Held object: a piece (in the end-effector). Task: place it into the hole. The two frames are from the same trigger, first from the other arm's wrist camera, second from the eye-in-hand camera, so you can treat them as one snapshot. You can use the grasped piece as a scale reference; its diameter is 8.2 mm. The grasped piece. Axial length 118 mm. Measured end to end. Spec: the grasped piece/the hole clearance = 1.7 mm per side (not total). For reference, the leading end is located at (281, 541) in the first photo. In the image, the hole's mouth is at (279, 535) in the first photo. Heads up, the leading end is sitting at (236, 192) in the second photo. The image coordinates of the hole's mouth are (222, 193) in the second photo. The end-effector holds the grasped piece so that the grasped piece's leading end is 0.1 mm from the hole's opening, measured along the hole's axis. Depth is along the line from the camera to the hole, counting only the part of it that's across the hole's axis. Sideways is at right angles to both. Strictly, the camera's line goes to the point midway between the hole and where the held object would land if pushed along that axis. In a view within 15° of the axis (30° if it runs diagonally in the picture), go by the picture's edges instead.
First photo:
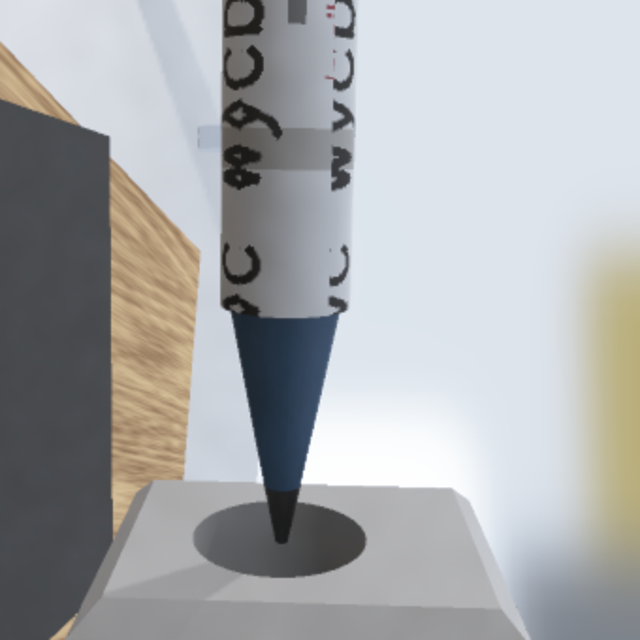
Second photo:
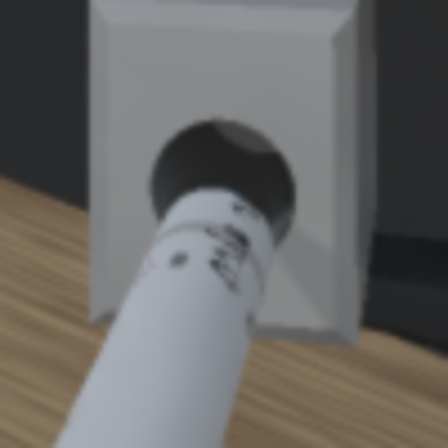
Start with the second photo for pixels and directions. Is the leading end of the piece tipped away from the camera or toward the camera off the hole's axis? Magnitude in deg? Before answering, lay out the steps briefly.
Leading end at (236, 192)
50 mm back along its center line: (154, 410)
If it were straight, that would be at (154, 410)
The difference has a component of 0.0 px toward the camera
At about 17.12 px/mm, that's 0.0 / 17.12 = 0.0 mm
Its tail end leans asin(0.0 / 50) = 0° that way
So: 0 degrees
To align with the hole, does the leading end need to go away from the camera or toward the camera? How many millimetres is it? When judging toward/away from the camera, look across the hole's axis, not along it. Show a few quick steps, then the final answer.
The second photo: leading end at (236, 192), hole at (222, 193)
The first photo: leading end at (281, 541), hole at (279, 535)
Let g be the gap along the axis, d the offset away from the second photo's camera, and s the offset to the right in the second photo
s ≈ 1.0 mm
In the second photo it looks -0.5 mm out along the axis: 0.26 g + 0.96 d - 0.01 s = -0.5
In the first photo it looks -0.3 mm out along the axis: 0.91 g + 0.16 d - 0.39 s = -0.3
Solving: g = 0.2 mm, d = -0.6 mm
So: Away, 0.6 mm
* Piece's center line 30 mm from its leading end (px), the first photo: (289, 76)
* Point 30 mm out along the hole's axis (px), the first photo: (286, 80)
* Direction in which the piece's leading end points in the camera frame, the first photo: [-0.02, 0.99, 0.14]
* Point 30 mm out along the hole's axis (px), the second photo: (177, 305)
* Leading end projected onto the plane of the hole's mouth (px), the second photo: (236, 192)
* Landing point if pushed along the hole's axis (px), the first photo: (281, 543)
